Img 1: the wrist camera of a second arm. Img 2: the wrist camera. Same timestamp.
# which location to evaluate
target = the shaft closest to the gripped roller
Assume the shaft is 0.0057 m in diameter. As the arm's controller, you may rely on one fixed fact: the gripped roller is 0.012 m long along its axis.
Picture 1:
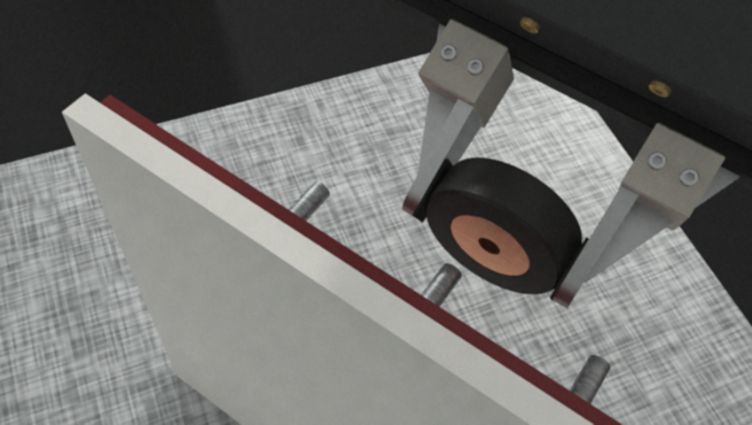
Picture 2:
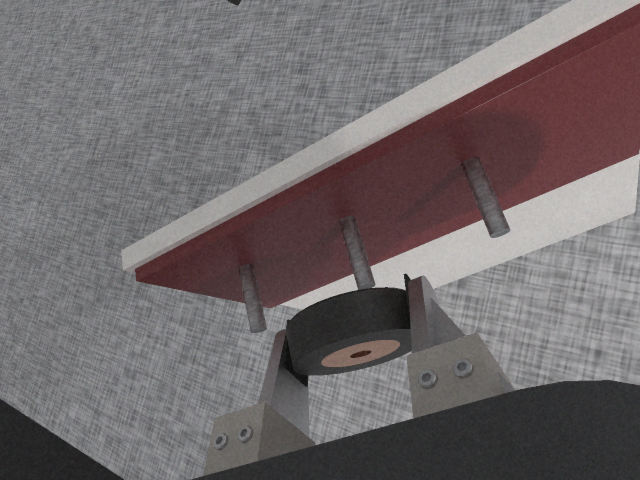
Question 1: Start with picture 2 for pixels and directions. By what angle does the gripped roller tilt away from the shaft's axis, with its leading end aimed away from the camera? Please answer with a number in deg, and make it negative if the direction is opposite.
4
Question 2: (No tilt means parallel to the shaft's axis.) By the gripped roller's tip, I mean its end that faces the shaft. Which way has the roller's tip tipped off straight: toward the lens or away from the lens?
Away from the lens, by 4°.
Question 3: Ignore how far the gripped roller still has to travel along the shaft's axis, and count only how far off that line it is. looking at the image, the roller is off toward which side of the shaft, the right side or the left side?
the left side
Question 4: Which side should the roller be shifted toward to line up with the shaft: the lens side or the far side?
the far side
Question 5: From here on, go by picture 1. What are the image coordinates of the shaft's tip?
[452, 270]
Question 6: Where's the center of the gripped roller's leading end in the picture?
[489, 246]
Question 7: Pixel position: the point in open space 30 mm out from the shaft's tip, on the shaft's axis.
[508, 195]
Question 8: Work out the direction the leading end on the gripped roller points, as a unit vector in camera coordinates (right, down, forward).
[-0.56, 0.72, -0.42]
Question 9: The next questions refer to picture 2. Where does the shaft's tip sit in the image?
[366, 287]
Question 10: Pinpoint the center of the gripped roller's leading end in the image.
[350, 314]
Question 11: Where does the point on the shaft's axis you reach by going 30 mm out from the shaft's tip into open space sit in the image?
[395, 383]
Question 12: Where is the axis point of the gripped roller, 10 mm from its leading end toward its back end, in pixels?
[358, 346]
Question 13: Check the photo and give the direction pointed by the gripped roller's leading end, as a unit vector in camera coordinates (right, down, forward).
[-0.21, -0.87, 0.45]
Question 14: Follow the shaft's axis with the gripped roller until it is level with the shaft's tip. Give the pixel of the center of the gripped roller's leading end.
[343, 289]
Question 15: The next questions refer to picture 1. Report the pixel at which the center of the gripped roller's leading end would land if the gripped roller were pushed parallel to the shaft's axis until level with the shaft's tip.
[473, 268]
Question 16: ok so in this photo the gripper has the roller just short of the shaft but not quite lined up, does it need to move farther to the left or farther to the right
farther to the left
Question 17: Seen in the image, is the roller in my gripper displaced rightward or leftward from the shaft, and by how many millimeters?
Rightward, 3.8 mm
